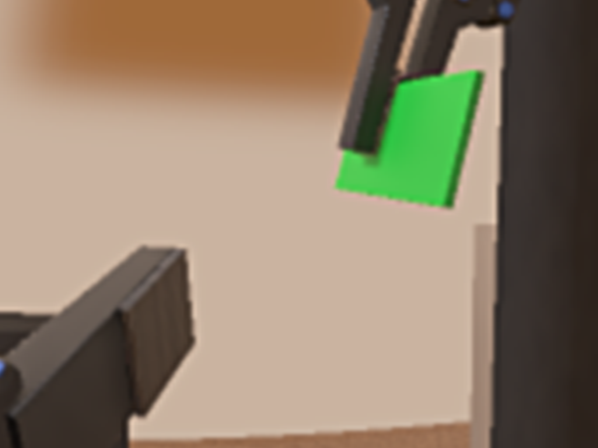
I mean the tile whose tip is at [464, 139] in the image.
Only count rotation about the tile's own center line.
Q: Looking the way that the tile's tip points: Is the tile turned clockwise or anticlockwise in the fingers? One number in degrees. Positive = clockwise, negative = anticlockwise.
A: 2
